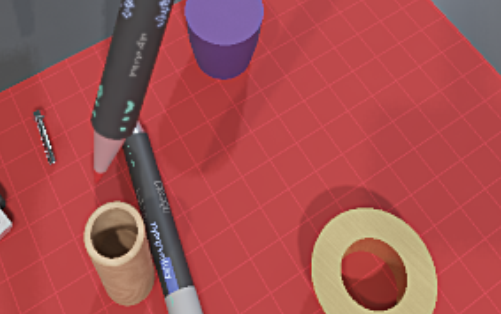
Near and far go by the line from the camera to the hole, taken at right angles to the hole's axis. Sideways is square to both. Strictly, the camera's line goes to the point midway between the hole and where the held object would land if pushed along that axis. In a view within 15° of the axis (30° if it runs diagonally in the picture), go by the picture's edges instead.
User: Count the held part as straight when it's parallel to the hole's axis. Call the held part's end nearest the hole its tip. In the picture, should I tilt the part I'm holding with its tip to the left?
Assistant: No
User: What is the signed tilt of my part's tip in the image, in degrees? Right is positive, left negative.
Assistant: -23°
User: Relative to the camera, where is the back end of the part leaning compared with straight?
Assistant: Away from the camera
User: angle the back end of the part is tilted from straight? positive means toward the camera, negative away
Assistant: -14°
